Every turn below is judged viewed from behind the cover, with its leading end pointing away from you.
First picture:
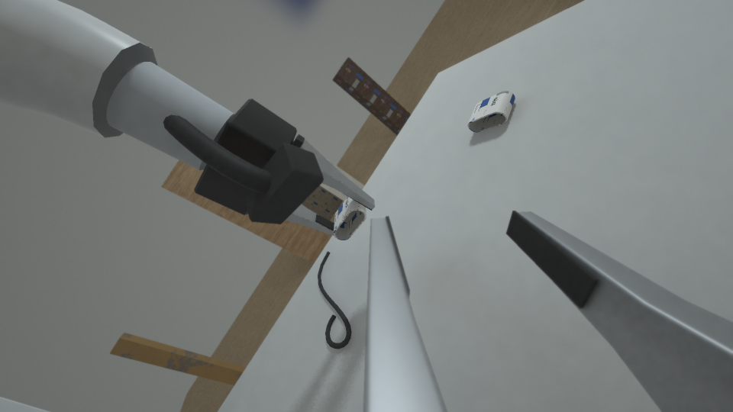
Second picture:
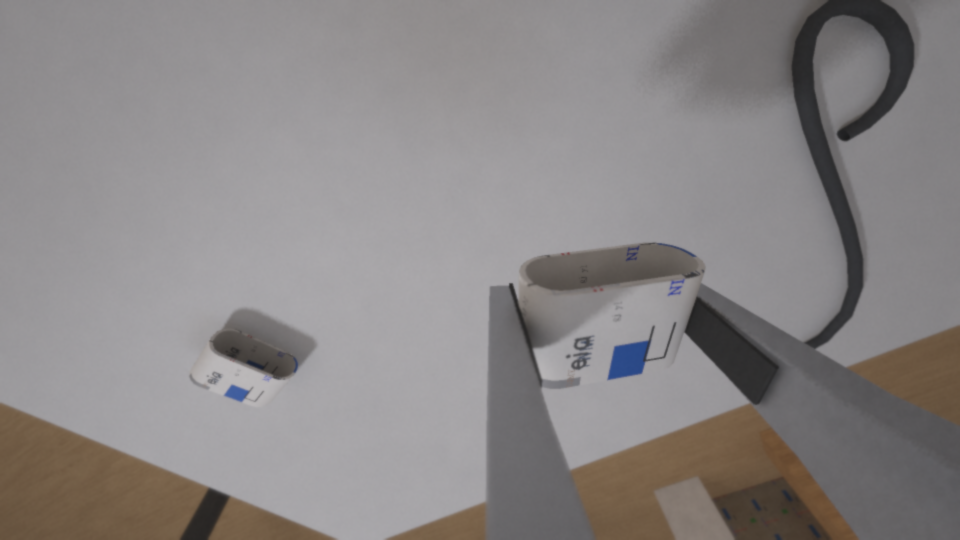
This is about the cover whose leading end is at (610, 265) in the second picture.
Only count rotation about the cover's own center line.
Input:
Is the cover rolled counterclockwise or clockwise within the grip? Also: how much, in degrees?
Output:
Clockwise, 7°
